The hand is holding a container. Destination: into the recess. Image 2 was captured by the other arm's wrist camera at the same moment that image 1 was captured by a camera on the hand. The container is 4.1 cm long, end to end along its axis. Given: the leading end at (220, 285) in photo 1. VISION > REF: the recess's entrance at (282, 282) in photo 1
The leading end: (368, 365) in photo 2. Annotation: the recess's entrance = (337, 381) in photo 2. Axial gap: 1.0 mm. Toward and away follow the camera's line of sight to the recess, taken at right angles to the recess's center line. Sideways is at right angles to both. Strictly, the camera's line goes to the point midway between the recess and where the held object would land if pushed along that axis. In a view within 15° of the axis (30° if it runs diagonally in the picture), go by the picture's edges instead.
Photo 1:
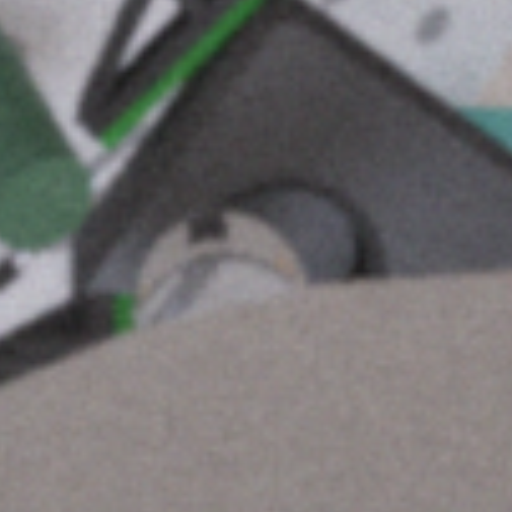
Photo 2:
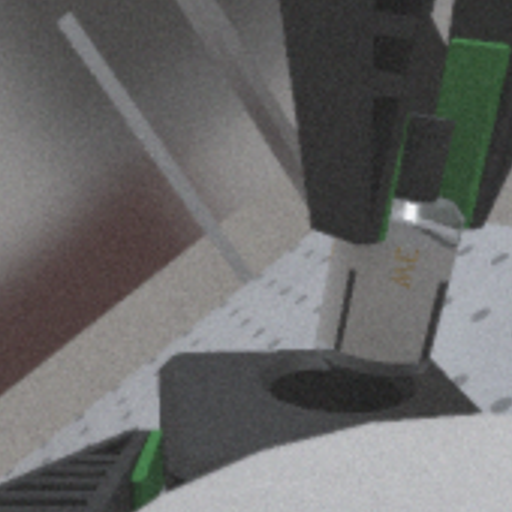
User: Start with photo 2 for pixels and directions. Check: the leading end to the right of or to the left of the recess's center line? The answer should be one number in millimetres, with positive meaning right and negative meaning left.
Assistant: 5.2
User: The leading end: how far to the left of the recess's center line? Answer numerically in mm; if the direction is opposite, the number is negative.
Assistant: -5.2
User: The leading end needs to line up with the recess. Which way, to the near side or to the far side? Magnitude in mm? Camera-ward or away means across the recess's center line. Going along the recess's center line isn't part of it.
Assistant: 6.1 mm to the near side
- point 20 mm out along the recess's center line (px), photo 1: (308, 342)
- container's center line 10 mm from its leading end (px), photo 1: (221, 307)
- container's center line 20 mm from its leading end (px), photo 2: (393, 252)
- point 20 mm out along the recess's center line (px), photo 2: (345, 264)
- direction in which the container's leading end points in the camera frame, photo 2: [-0.14, 0.88, 0.45]
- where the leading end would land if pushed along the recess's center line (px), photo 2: (367, 370)
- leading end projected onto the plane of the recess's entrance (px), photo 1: (219, 282)
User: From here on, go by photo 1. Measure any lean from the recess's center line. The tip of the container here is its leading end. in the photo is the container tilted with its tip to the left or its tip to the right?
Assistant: right
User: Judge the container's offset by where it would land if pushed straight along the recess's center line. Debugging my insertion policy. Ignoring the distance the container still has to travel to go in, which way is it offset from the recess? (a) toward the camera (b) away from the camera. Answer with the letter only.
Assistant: a
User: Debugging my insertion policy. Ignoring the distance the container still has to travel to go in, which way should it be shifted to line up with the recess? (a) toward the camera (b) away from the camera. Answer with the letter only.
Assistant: b
